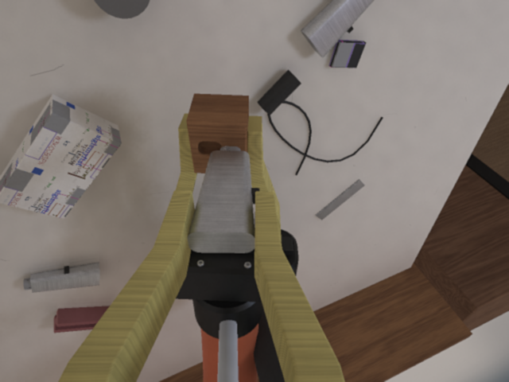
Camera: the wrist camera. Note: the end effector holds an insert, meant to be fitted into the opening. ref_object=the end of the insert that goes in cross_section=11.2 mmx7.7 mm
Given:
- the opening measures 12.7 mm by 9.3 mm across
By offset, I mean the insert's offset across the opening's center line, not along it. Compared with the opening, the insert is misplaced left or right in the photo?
Right
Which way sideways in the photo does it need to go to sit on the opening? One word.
left
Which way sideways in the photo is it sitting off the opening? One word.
right
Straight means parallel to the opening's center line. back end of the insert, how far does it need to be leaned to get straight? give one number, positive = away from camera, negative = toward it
+5°
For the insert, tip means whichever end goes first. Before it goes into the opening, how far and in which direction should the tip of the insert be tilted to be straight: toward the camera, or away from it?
5° toward the camera
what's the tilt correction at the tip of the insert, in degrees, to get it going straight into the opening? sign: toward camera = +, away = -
+5°
